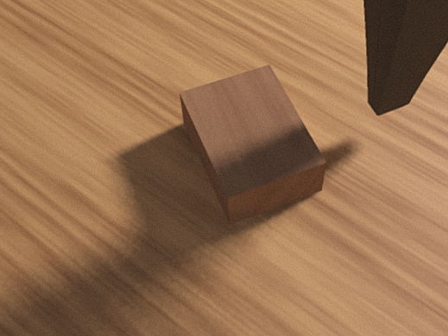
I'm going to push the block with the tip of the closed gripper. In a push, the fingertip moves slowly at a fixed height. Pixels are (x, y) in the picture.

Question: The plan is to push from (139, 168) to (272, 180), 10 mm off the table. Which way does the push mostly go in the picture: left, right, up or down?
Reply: right

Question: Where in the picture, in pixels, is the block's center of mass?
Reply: (250, 141)

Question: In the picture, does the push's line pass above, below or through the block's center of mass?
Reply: Below it

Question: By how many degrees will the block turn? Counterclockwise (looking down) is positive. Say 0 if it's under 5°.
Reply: 42
